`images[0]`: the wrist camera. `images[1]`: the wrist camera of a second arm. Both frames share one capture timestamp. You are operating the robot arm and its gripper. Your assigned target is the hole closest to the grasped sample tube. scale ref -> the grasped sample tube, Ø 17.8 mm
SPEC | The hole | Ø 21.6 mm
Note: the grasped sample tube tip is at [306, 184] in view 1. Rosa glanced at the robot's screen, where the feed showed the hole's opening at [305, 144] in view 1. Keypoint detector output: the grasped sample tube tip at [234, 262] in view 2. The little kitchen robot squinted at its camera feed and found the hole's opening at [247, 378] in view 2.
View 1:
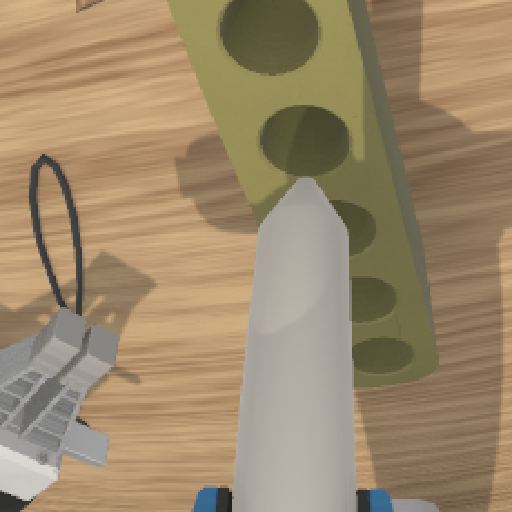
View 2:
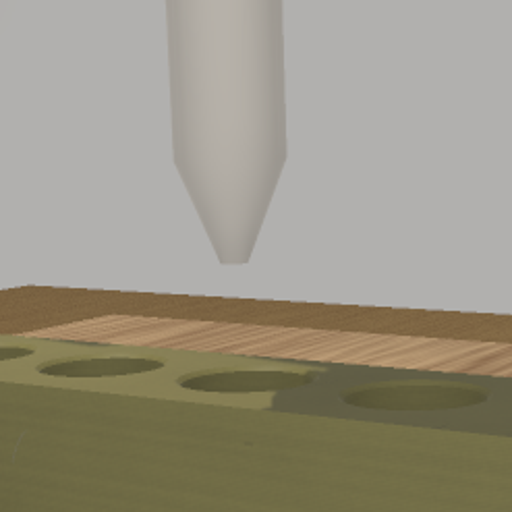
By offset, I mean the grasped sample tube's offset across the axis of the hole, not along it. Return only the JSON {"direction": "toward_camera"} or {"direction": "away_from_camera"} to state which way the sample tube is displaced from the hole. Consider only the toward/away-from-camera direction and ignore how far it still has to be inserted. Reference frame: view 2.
{"direction": "away_from_camera"}
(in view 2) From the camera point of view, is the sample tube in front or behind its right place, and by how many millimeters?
Behind, 2.9 mm
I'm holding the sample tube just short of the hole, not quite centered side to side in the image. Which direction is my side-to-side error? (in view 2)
Leftward.
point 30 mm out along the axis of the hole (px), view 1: [300, 234]
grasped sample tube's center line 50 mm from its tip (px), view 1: [297, 384]
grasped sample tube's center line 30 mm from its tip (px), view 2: [226, 66]
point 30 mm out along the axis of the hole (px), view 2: [240, 187]
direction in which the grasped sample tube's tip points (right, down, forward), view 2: [0.04, 0.96, 0.26]
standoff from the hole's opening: 18.1 mm
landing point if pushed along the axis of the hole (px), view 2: [238, 375]
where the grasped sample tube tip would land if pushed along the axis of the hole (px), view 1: [308, 133]
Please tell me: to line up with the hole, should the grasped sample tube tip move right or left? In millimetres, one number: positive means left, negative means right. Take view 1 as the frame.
0.7
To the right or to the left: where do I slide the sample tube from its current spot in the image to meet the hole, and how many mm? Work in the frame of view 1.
To the left, 0.7 mm
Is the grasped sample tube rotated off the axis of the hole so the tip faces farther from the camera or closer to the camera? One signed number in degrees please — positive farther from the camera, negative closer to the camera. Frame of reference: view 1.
0
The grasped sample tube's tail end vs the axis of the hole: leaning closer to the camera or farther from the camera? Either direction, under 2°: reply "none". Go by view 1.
none
